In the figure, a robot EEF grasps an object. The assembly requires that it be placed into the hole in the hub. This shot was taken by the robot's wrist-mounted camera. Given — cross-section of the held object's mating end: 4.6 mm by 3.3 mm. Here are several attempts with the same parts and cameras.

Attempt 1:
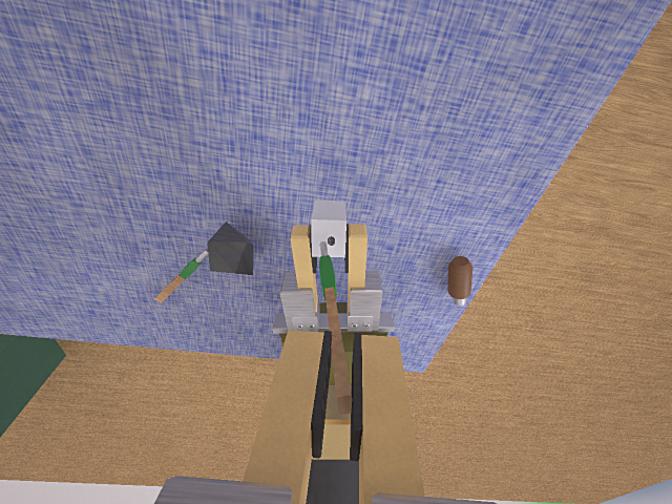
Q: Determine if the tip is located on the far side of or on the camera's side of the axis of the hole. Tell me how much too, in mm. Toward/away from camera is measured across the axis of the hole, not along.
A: 1.4 mm to the far side

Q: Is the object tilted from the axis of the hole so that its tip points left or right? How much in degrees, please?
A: 6° left
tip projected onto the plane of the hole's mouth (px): [323, 243]
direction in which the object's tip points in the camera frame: [-0.11, -0.49, 0.86]

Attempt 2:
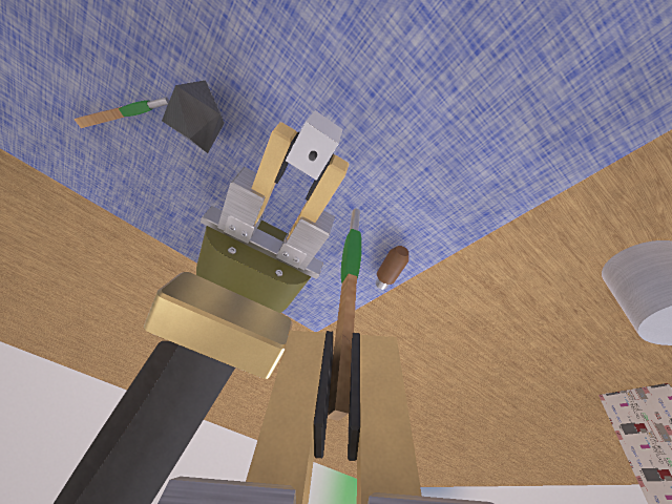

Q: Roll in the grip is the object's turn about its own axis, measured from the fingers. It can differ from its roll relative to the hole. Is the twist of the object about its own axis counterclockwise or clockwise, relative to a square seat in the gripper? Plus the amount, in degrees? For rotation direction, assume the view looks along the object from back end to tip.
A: 21° clockwise

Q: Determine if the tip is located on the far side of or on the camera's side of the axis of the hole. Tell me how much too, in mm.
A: 14.4 mm to the far side

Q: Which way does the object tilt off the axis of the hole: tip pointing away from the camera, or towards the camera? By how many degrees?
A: 10° towards
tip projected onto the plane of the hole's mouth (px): [356, 197]
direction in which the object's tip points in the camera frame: [0.10, -0.71, 0.70]

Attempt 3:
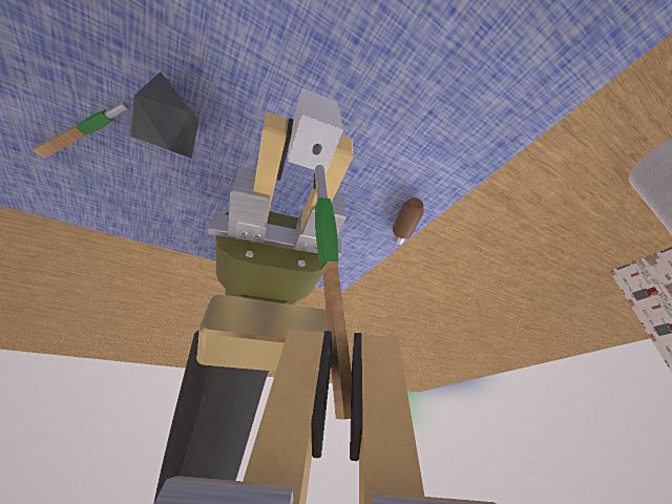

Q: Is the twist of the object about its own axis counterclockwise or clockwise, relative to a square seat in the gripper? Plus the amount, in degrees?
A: 21° clockwise

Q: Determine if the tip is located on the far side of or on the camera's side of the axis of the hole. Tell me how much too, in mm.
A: 1.7 mm to the far side

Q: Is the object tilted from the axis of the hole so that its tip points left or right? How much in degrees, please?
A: 2° left

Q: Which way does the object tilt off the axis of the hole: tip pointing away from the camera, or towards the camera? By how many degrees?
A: 18° towards
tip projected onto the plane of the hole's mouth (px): [318, 153]
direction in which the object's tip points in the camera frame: [-0.11, -0.91, 0.40]

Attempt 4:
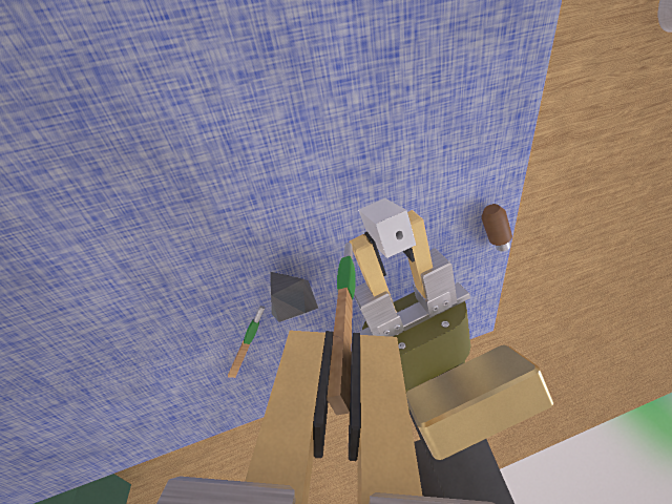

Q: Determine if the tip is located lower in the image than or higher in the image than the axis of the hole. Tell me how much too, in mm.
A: 3.5 mm lower

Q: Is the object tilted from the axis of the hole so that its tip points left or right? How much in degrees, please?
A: 16° right

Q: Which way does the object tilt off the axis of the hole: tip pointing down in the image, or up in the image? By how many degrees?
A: 5° up
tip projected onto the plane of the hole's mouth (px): [348, 246]
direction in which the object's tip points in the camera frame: [0.06, -0.49, 0.87]

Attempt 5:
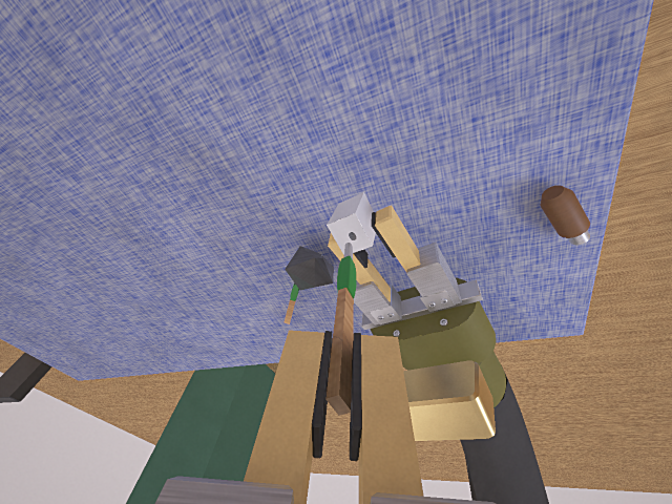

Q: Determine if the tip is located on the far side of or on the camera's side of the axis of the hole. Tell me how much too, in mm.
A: 0.1 mm to the far side

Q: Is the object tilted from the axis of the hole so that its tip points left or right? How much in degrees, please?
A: 7° left

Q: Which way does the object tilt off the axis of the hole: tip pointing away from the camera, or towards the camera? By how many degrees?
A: 7° away
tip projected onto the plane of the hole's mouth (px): [352, 236]
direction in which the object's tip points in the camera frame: [0.06, -0.49, 0.87]

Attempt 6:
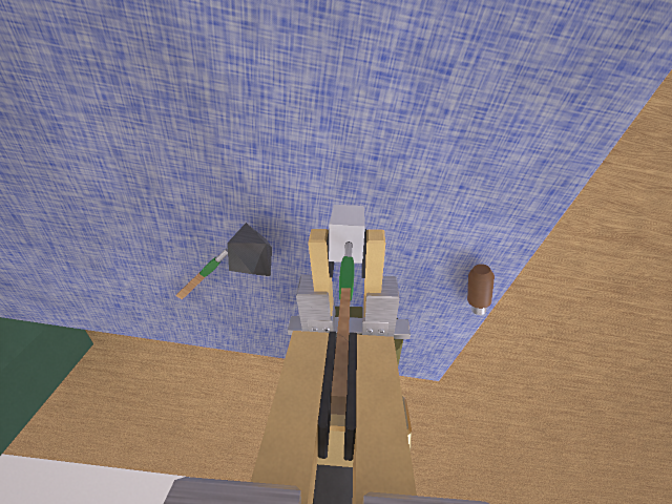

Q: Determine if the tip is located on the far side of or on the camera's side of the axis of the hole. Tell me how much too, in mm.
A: 0.0 mm

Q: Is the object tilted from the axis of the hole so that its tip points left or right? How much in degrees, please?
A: 0°

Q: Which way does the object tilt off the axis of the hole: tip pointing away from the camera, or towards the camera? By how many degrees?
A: 0°
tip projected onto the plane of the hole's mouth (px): [348, 246]
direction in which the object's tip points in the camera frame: [0.06, -0.49, 0.87]

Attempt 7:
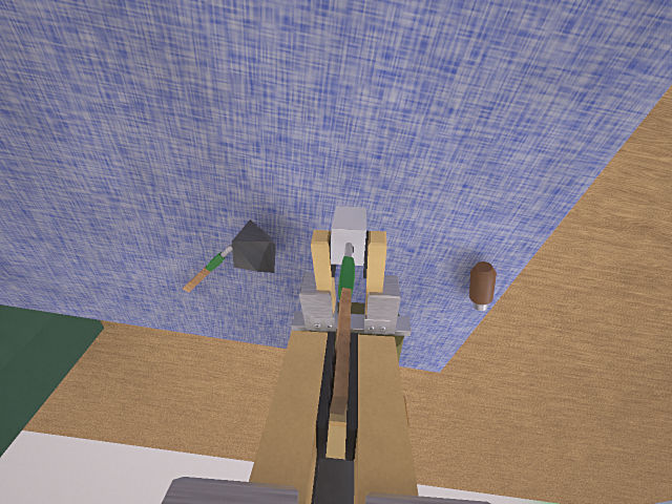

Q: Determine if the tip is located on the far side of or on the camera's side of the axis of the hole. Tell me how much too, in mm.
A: 2.5 mm to the camera's side

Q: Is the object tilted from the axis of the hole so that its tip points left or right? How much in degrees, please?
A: 1° left

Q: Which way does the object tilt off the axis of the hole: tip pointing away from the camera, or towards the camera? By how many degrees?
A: 3° away
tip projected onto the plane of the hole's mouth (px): [348, 245]
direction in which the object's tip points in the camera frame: [0.06, -0.49, 0.87]
